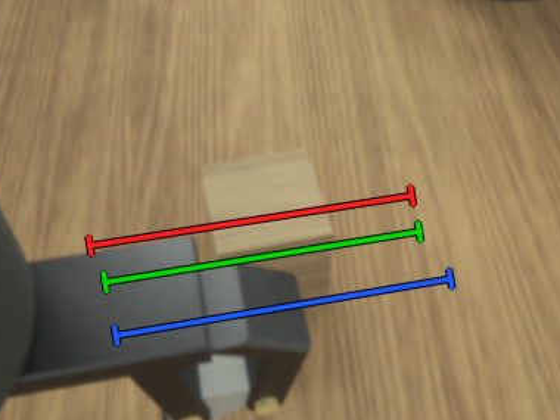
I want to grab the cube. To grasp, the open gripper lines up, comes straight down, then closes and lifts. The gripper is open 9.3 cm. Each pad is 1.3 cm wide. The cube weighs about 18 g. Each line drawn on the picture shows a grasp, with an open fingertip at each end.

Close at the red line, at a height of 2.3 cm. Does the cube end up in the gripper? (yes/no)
yes
